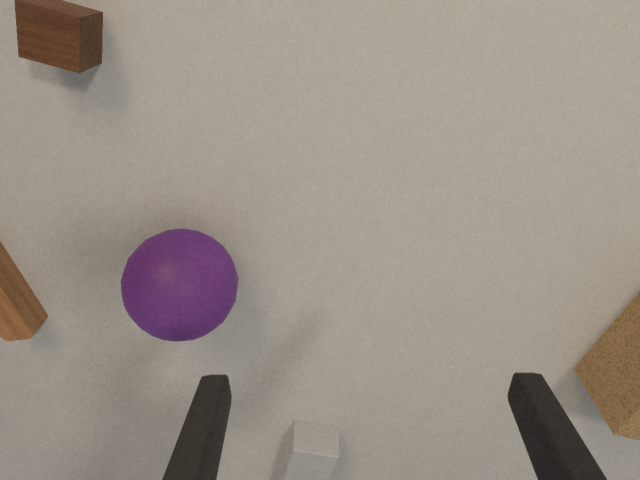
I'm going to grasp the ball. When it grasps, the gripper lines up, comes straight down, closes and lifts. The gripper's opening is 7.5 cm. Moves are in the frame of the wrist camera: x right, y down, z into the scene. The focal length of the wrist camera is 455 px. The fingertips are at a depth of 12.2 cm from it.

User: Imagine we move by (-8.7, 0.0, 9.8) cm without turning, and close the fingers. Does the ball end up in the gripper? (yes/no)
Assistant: no

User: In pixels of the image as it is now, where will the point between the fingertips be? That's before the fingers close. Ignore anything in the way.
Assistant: (167, 319)
